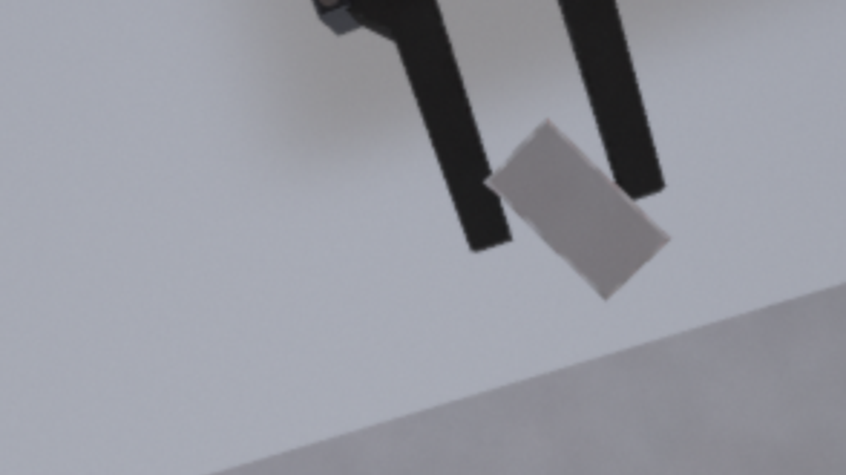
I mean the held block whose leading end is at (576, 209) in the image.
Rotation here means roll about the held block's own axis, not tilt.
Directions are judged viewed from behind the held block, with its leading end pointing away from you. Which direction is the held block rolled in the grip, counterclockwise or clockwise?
Clockwise
